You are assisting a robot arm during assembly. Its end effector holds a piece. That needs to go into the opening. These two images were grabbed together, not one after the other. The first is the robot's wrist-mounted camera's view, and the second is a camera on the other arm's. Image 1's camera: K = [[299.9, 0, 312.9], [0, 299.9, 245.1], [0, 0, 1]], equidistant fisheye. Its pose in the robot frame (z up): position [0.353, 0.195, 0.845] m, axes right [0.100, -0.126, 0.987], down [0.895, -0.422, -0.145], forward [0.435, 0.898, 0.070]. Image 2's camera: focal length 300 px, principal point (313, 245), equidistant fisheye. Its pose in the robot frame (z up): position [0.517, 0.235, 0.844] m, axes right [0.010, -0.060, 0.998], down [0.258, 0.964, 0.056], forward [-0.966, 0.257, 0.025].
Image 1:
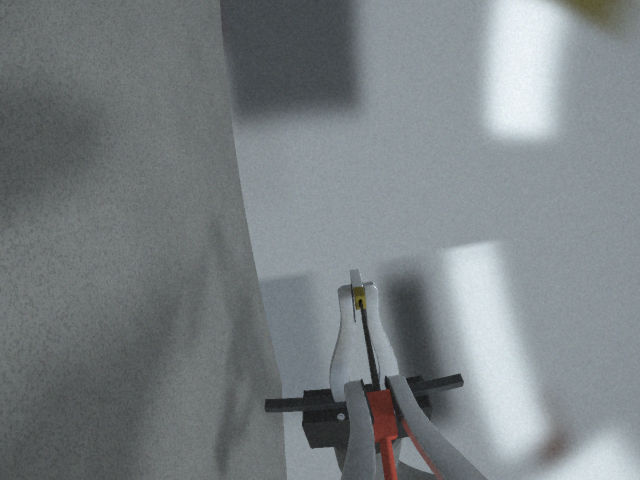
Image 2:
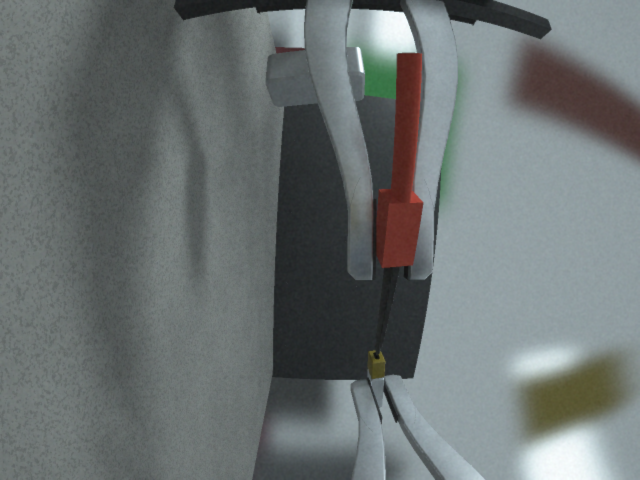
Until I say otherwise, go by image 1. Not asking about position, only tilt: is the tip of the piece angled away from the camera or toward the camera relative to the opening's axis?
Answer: Toward
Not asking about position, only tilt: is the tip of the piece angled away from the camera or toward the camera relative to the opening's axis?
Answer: Toward
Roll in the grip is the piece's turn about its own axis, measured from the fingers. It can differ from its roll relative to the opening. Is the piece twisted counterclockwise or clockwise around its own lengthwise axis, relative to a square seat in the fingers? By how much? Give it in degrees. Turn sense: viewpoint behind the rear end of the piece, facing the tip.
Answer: Unclear from this view: somewhere between 16 degrees clockwise and 17 degrees counterclockwise. A closer look or another angle would help.
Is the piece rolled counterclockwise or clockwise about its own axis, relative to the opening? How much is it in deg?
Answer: Unclear from this view: somewhere between 12 degrees clockwise and 20 degrees counterclockwise. I'd look again from closer, or from another side.
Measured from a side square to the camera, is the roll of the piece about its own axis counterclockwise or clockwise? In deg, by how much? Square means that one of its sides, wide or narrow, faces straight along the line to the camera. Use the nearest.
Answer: Unclear from this view: probably between 16 degrees clockwise and 17 degrees counterclockwise. A closer look or another angle would help.
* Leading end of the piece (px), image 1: (361, 304)
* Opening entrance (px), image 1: (360, 303)
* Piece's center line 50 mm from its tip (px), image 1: (381, 418)
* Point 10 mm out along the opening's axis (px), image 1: (363, 317)
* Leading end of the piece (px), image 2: (376, 353)
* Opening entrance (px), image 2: (376, 355)
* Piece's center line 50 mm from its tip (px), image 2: (397, 225)
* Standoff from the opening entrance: 1 mm
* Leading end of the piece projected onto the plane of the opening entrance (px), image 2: (376, 355)
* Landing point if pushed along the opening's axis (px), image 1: (360, 303)
